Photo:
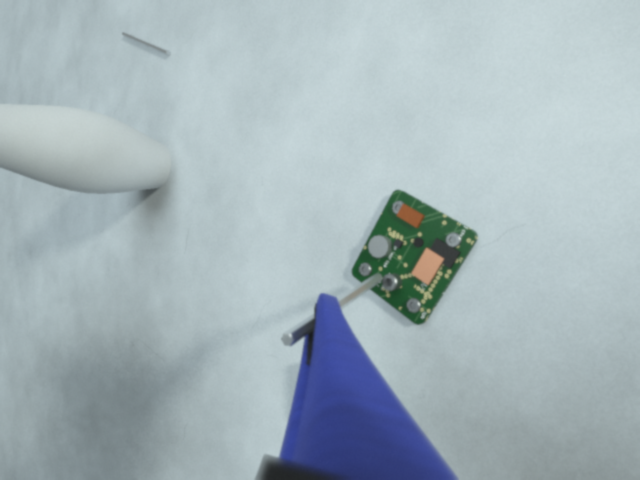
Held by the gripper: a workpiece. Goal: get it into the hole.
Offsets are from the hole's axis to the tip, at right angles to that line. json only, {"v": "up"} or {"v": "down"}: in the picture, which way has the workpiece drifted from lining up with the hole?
{"v": "up"}

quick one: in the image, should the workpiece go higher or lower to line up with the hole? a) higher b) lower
b

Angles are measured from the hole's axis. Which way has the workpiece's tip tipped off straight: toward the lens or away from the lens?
Away from the lens, by 10°.

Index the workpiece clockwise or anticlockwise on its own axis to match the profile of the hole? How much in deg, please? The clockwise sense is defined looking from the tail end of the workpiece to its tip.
Hard to tell from this view: probably between 27° clockwise and 3° anticlockwise. I'd look again from closer, or from another side.

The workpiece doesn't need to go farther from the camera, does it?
No, it doesn't.

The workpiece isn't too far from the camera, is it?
Yes, it is.
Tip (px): [378, 277]
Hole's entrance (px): [388, 282]
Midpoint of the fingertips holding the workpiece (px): [321, 315]
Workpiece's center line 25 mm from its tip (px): [352, 295]
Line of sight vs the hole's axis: 27°
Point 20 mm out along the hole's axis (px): [358, 286]
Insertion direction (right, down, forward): [0.60, 0.03, 0.80]
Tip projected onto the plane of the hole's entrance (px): [381, 277]
